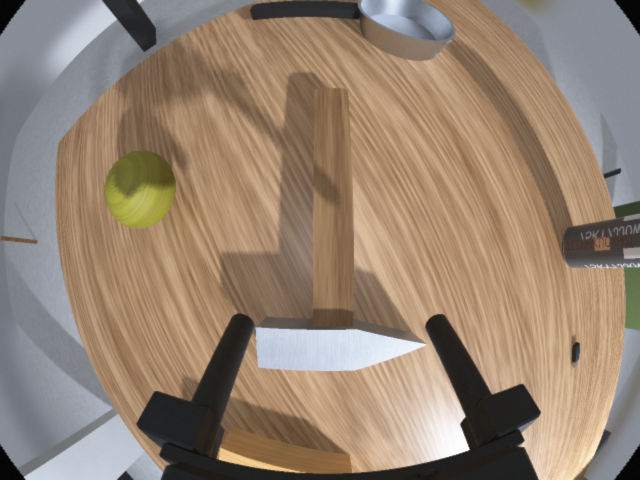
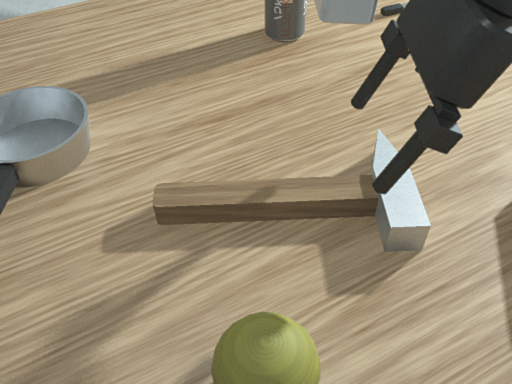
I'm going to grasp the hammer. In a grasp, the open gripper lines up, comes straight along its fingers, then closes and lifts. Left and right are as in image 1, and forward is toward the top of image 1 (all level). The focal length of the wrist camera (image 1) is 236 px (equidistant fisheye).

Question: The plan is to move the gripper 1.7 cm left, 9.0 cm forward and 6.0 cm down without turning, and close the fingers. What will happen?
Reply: It swings in the fingers, since they grip too far from its center of mass.

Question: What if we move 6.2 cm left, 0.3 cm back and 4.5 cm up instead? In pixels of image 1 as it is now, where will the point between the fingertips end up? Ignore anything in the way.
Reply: (178, 356)

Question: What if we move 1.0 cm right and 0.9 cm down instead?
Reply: (359, 321)
